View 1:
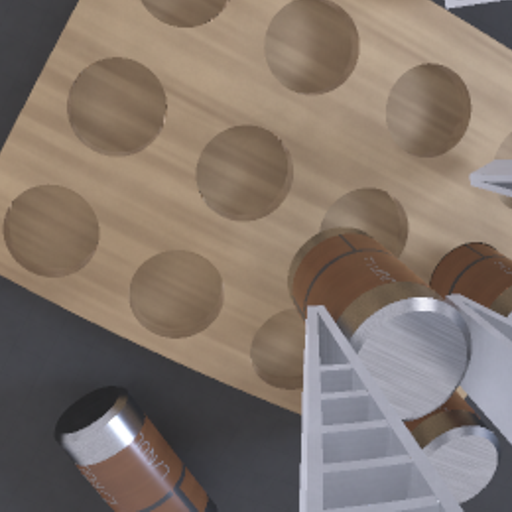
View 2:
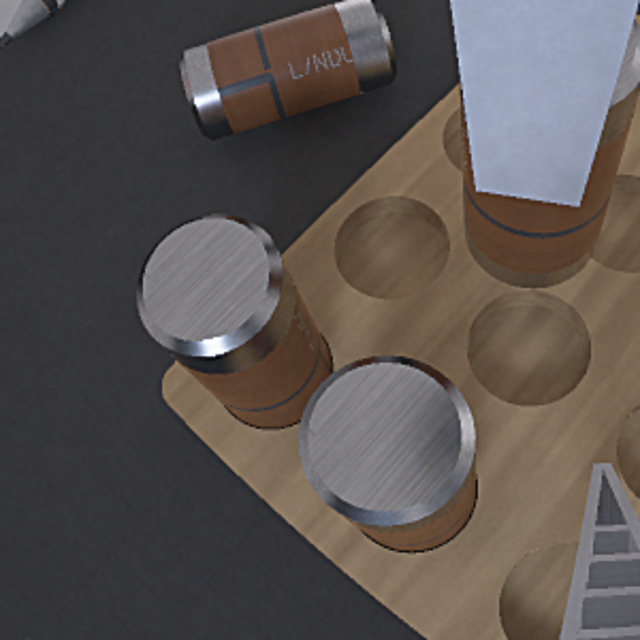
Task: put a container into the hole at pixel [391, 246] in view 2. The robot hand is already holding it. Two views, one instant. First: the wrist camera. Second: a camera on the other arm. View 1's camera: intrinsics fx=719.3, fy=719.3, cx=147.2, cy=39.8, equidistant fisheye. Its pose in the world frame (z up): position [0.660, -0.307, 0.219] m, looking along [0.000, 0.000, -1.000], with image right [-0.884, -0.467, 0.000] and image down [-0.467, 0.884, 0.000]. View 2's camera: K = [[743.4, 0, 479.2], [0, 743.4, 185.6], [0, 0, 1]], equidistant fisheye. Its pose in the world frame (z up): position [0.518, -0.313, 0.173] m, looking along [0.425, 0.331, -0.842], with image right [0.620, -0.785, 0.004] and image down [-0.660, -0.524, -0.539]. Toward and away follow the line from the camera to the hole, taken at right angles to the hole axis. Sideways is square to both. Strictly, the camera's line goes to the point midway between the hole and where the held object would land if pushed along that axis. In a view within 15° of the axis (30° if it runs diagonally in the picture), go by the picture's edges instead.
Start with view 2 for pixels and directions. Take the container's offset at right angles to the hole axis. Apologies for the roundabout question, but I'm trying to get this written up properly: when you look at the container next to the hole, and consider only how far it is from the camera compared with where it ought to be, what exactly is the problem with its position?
It's too close to the camera
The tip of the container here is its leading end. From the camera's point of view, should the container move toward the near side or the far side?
Toward the far side.
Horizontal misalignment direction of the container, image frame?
right
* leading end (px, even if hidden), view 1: (336, 274)
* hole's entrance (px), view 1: (295, 349)
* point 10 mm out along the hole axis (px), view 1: (302, 362)
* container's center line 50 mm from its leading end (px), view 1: (395, 348)
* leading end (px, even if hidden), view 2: (530, 232)
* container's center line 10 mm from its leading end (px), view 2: (533, 207)
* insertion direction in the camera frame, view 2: [0.00, 0.54, 0.84]
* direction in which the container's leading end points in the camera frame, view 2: [0.00, 0.54, 0.84]
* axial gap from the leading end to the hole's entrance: 26.0 mm
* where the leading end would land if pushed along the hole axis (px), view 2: (523, 284)
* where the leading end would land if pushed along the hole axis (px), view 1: (315, 248)
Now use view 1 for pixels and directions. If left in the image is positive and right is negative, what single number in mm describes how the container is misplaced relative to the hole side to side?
-21.4 mm
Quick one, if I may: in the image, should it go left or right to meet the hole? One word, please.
left
